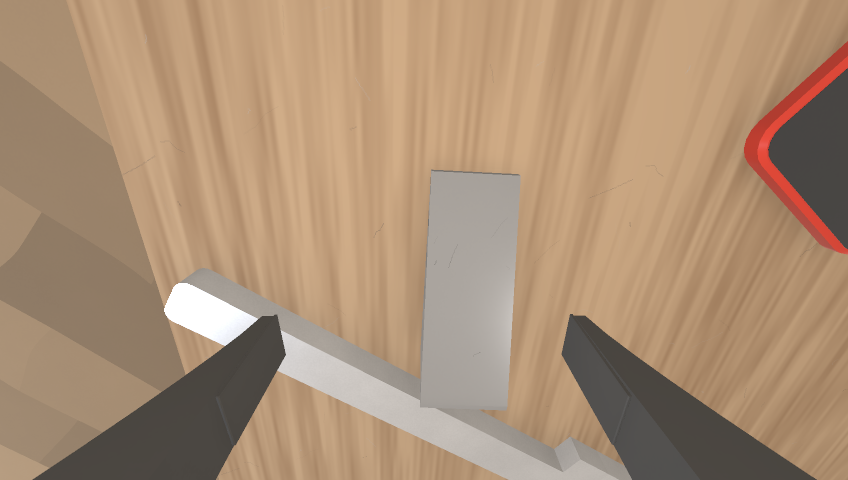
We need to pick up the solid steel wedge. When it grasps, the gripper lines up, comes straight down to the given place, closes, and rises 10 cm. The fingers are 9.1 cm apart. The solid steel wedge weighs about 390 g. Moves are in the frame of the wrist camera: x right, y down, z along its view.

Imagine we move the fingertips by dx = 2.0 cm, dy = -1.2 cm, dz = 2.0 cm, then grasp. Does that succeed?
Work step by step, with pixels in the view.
Open fingertips: [358, 288] and [594, 287]
Their height above the table: 1.3 cm
Way in: clear.
The fingers overlap it by 0.9 cm from their tips.
Width at the pads: 3.3 cm
Once gripped, the pads press on it head-on.
Weight: about 390 g
Center of mass: [464, 308], 1.0 cm horizontally from the middle of where it's gripped
The pads can hold that.
Answer: Yes
